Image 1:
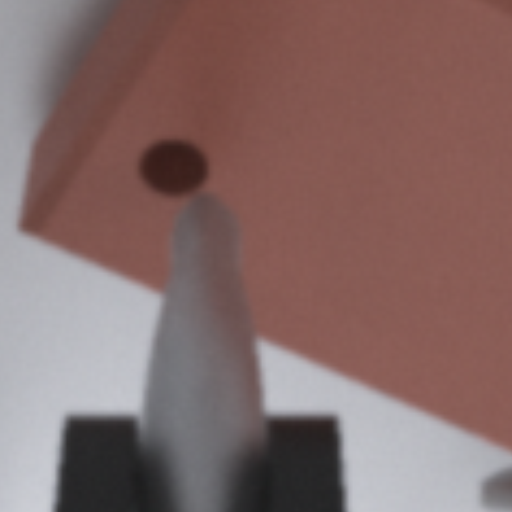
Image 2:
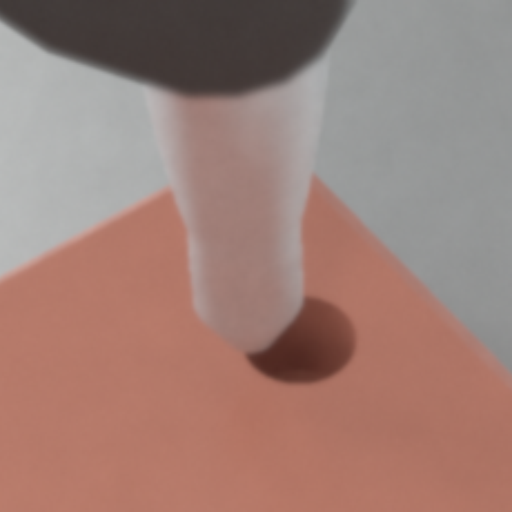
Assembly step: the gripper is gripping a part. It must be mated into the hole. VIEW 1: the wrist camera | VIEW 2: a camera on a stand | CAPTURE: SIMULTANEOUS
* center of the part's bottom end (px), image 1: (206, 204)
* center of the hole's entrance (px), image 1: (173, 168)
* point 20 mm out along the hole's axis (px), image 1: (159, 338)
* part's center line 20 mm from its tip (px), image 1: (204, 385)
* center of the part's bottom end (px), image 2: (250, 333)
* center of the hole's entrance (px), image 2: (299, 339)
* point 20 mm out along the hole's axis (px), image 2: (301, 54)
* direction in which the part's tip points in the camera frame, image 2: [0.08, 0.54, 0.84]
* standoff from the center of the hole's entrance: 3 mm
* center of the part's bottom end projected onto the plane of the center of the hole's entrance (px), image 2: (250, 369)
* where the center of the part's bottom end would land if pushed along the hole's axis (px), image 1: (207, 182)
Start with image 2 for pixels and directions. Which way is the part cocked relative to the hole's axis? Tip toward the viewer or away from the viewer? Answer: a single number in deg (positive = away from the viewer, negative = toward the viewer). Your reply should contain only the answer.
1
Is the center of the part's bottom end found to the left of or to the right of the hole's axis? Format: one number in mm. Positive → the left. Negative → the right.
2
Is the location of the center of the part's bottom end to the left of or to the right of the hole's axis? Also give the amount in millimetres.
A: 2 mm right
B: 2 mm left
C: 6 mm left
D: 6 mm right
B
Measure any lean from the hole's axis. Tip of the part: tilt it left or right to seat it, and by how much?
Left by 2°
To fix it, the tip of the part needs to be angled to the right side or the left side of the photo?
It needs to be angled to the left side.
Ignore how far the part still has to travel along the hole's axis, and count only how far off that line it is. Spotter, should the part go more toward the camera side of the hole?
No
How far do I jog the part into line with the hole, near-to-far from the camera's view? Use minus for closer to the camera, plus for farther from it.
+2 mm
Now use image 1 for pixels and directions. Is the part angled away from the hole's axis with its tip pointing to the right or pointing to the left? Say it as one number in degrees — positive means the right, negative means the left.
-2
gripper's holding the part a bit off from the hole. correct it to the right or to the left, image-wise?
to the left
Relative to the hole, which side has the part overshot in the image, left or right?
Right
